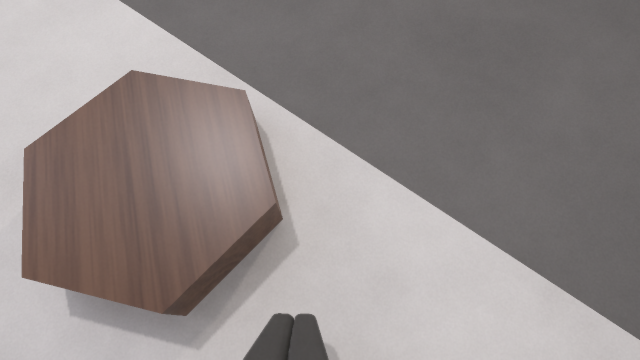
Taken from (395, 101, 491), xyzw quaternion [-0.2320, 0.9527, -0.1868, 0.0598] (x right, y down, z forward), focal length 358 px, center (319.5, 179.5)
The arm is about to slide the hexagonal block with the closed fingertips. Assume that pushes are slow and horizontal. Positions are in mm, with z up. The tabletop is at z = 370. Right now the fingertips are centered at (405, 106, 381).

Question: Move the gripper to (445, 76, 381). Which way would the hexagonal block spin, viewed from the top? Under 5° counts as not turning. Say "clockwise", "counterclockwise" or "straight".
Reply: counterclockwise

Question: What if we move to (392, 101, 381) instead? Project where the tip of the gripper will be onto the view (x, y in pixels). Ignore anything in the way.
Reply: (342, 334)

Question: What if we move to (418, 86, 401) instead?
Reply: (280, 228)
